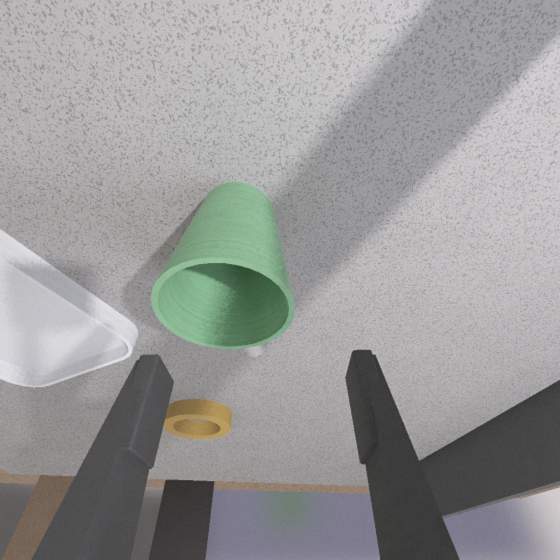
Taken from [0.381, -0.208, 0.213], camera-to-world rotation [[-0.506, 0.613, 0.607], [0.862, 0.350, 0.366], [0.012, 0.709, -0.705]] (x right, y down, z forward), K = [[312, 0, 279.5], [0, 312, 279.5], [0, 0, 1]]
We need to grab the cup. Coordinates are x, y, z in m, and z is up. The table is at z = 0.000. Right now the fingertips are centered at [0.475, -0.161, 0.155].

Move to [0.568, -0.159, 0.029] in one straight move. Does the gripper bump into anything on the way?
Yes

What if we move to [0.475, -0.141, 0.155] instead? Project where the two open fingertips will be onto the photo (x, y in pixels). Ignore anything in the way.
[218, 381] and [388, 377]

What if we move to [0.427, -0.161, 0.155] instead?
[218, 290] and [461, 284]

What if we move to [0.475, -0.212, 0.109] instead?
[74, 239] and [234, 235]

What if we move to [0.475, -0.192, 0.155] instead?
[77, 346] and [276, 341]
